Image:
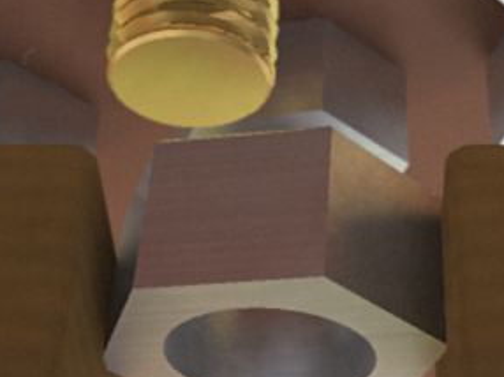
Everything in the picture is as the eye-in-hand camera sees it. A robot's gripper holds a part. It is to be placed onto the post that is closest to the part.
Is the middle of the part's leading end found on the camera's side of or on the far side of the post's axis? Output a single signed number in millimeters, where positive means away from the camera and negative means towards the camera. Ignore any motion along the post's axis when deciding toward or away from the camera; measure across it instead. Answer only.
0.5
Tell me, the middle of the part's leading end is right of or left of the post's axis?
Right
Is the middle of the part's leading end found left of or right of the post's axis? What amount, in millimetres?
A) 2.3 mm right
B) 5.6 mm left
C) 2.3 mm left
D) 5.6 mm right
D
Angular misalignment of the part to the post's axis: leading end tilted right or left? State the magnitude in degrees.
Right, 2 deg
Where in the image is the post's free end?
(189, 83)
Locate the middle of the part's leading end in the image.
(281, 210)
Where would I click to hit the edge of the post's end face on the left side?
(106, 78)
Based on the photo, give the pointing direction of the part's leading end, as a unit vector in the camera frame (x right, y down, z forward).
[0.04, -0.77, 0.64]
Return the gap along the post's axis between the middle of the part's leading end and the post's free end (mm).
7.8 mm
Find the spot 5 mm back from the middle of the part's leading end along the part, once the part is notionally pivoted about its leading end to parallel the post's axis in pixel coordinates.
(278, 293)
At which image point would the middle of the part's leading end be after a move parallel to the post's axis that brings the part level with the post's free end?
(285, 94)
